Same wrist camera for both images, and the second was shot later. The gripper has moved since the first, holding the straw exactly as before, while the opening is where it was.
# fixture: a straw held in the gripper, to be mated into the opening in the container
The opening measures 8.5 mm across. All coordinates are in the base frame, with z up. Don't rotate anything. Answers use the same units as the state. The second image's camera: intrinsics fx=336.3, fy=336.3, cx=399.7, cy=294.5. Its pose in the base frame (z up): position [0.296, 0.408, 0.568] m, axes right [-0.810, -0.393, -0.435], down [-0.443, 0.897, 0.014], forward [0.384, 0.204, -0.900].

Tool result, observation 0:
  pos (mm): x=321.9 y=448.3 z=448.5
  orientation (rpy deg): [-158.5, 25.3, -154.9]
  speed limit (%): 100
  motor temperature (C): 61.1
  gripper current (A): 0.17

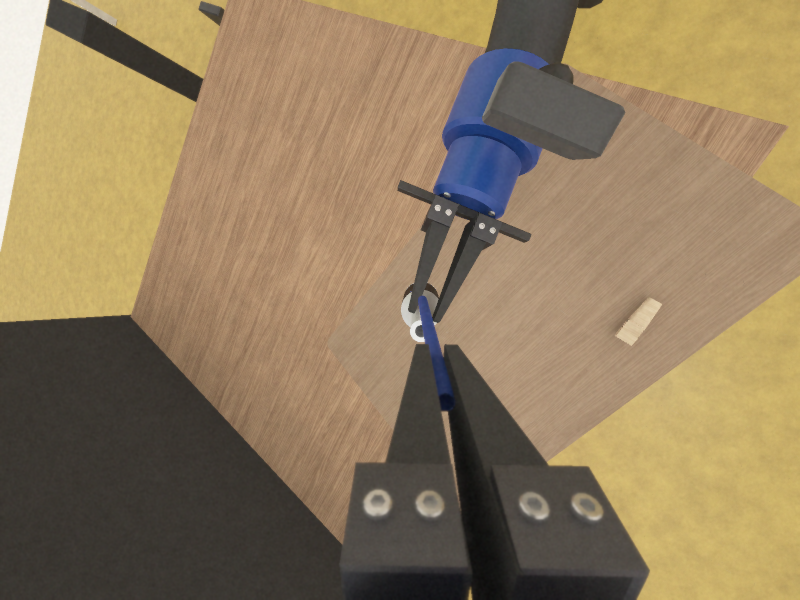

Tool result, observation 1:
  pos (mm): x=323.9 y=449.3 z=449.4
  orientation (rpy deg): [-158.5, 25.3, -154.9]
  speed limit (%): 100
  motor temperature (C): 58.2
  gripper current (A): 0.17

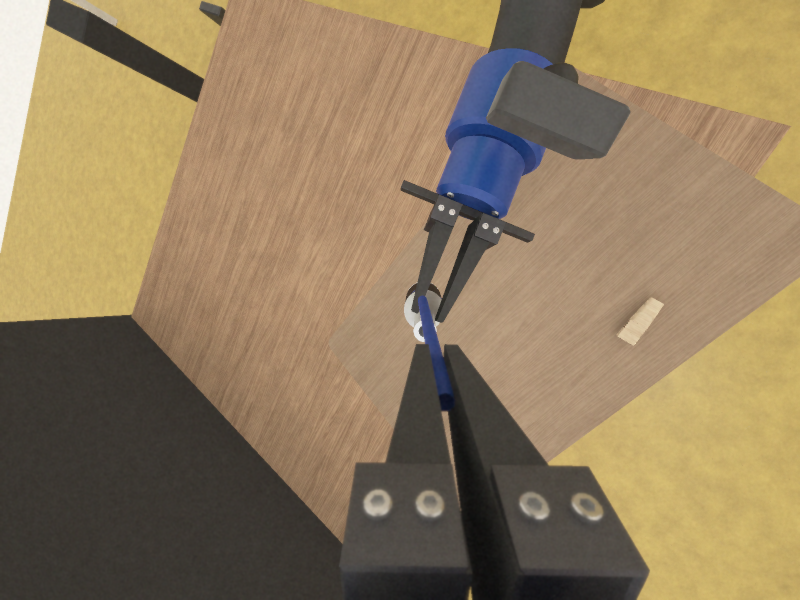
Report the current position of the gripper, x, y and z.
x=323.9 y=449.3 z=449.4
